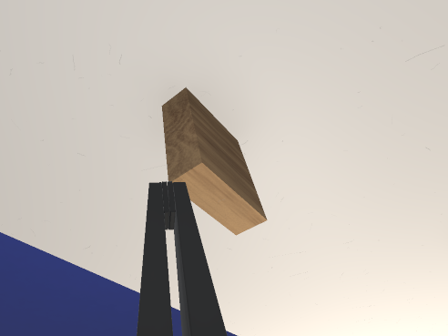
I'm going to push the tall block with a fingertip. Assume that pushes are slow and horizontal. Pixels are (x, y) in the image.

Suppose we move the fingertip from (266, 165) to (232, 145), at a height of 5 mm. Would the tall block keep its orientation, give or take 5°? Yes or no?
Yes

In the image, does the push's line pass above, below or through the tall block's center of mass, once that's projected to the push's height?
Through it

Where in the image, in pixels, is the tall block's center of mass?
(209, 157)

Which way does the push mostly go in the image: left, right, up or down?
left
